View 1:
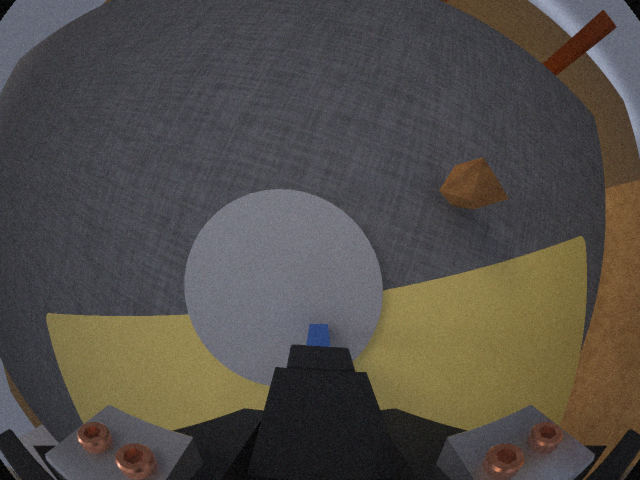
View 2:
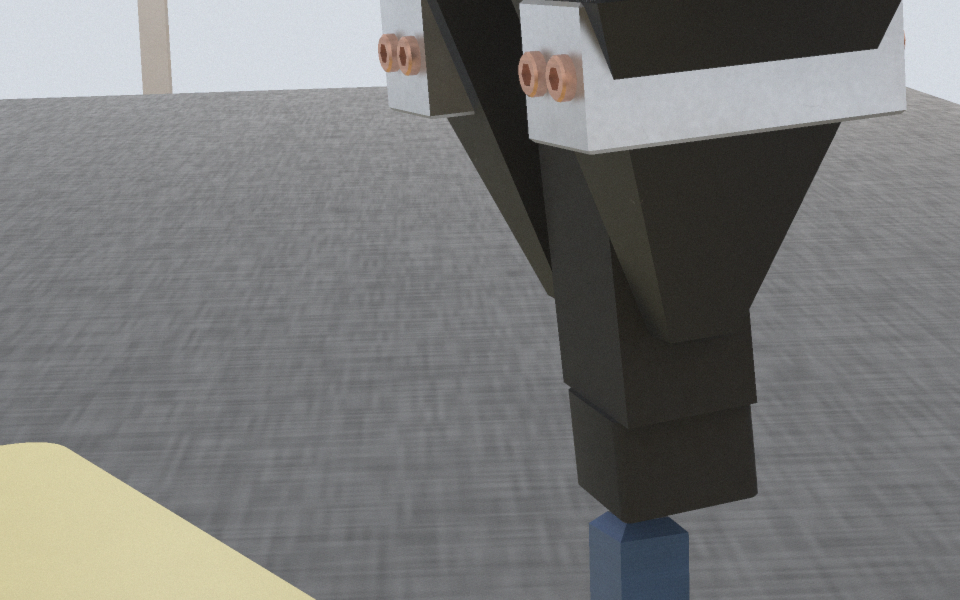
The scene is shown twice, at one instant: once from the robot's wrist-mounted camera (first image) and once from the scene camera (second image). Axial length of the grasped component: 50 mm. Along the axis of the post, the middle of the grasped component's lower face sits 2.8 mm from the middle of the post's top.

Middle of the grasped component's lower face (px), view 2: (666, 489)
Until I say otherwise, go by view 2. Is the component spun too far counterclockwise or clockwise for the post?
Clockwise
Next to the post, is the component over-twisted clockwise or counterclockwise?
clockwise
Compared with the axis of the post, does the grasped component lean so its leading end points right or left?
Right
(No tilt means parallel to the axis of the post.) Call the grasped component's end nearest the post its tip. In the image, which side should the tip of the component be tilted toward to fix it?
Left
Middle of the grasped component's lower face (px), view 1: (317, 369)
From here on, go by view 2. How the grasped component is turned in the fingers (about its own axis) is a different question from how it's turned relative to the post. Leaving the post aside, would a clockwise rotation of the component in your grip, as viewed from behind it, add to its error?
Yes
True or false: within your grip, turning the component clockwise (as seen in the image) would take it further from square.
True
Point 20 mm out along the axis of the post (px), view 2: (635, 370)
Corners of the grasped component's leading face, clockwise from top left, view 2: (575, 483), (704, 456), (761, 496), (624, 525)
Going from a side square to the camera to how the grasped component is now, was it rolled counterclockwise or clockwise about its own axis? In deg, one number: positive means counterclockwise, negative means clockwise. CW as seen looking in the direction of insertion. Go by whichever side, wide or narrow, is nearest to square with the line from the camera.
20
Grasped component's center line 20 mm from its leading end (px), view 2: (653, 349)
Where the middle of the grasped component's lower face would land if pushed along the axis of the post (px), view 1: (317, 366)
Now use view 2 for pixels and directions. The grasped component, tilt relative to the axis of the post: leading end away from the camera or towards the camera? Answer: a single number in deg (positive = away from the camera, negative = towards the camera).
4
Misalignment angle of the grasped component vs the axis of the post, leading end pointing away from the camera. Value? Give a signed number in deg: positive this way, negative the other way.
4
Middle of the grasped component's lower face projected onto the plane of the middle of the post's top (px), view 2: (666, 509)
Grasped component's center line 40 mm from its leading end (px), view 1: (321, 465)
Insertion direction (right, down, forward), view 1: [0.00, 0.05, 1.00]
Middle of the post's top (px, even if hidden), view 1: (317, 376)
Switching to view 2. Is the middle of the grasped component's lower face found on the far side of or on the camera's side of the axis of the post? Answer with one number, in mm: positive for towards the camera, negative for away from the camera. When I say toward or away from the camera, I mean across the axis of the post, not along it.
-2
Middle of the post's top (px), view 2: (637, 514)
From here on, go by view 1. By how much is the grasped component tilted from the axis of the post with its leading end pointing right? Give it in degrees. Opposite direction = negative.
-1
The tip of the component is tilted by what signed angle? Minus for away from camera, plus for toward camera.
+6°
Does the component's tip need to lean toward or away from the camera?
It needs to lean away from the camera.
